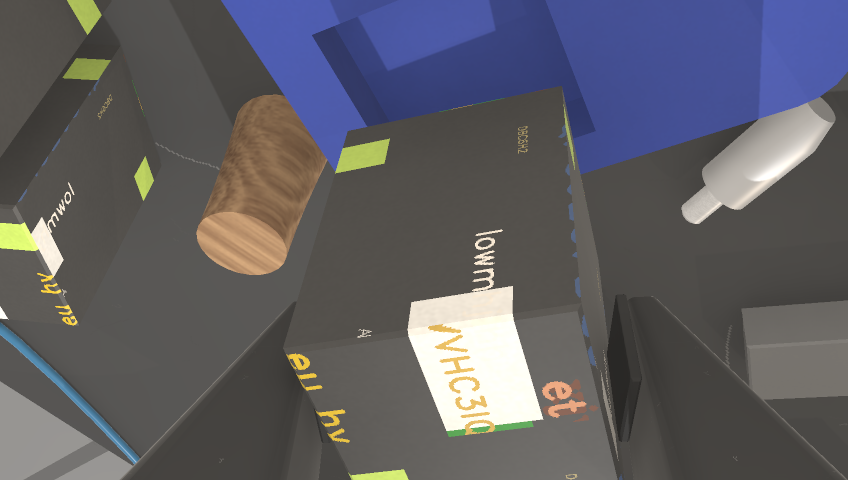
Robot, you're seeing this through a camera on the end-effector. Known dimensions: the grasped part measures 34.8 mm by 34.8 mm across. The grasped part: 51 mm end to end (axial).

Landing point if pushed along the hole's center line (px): [476, 147]

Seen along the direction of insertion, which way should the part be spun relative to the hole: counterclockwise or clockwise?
It should be spun counterclockwise.

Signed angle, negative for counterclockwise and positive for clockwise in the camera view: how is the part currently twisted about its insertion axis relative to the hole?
8°
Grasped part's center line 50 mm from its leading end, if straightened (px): [485, 454]
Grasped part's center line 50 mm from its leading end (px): [464, 426]
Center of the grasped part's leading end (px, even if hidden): [478, 195]

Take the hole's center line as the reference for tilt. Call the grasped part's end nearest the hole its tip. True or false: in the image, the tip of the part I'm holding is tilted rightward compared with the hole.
True
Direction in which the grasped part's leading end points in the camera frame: [0.08, -0.61, 0.79]
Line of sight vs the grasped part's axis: 35 deg

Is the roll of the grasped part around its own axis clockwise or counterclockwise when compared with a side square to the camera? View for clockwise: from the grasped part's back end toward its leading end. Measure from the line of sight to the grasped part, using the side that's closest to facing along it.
Counterclockwise
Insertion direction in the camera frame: [0.03, -0.70, 0.72]
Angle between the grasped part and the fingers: 7 deg

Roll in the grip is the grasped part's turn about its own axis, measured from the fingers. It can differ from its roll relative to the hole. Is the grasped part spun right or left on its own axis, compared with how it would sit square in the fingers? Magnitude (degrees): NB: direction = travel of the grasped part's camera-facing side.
Left, 13 deg

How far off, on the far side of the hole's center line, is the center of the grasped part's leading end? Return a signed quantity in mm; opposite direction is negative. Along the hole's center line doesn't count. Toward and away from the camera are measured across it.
13.4

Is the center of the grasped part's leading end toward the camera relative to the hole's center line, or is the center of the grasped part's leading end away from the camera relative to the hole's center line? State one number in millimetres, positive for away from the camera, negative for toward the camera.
13.4
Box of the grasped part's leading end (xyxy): [352, 88, 594, 285]

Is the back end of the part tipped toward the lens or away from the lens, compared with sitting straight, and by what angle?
Toward the lens, 6°
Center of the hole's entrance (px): [459, 85]
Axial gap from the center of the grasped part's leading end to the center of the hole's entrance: 13.3 mm
